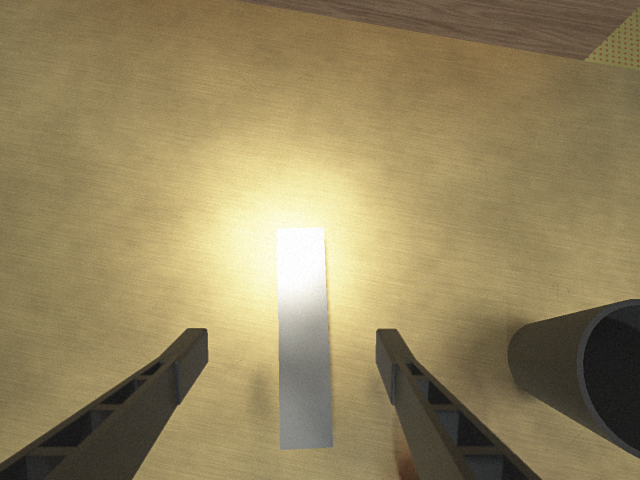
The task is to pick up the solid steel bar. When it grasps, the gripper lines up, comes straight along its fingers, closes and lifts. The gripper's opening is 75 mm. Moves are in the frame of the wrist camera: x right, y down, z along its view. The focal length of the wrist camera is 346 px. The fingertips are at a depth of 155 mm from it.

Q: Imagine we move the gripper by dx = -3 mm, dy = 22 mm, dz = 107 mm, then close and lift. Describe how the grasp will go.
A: It's held firmly, and lifts cleanly.

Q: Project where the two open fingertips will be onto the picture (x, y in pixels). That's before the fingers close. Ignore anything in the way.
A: (249, 330) and (348, 331)

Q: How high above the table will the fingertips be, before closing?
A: 18 mm

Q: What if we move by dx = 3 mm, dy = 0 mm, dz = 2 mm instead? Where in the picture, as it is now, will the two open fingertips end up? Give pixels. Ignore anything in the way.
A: (216, 344) and (381, 344)

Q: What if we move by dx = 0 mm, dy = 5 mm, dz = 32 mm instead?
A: (227, 337) and (366, 337)

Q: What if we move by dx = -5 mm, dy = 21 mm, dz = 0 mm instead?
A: (197, 391) and (364, 391)
